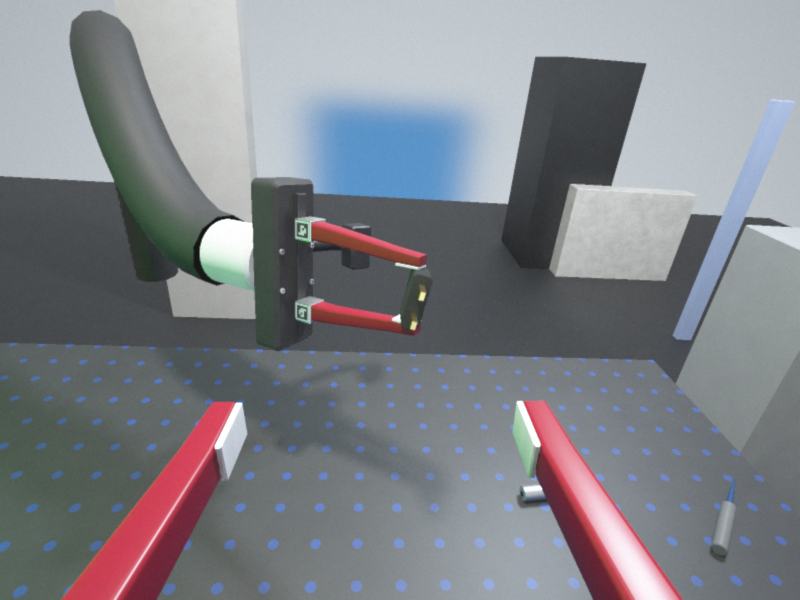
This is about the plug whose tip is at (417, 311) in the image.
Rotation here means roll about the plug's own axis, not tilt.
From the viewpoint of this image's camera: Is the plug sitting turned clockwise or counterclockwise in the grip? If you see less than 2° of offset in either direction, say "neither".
Clockwise
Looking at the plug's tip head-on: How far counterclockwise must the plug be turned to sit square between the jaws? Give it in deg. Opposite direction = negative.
11
